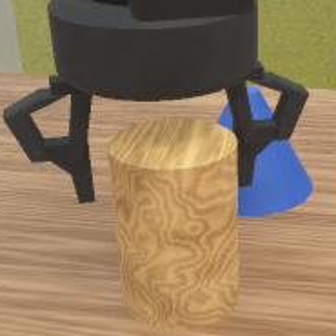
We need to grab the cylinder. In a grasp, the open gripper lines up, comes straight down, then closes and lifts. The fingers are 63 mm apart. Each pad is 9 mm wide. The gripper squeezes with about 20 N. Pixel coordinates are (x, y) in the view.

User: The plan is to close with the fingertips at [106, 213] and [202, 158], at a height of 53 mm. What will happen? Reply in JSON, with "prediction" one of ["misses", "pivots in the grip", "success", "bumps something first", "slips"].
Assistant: {"prediction": "success"}
